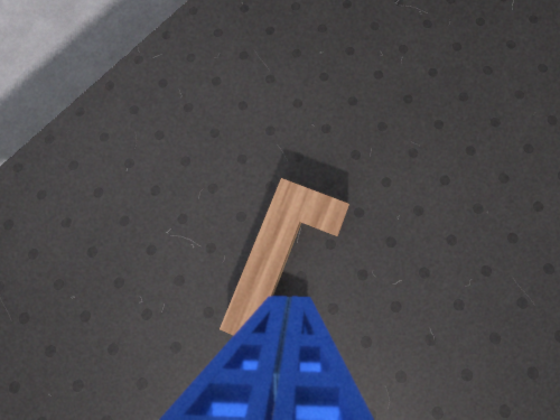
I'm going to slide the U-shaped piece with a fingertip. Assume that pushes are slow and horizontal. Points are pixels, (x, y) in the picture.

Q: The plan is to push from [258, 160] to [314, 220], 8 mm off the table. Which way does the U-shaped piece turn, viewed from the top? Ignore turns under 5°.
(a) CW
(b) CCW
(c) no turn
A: a
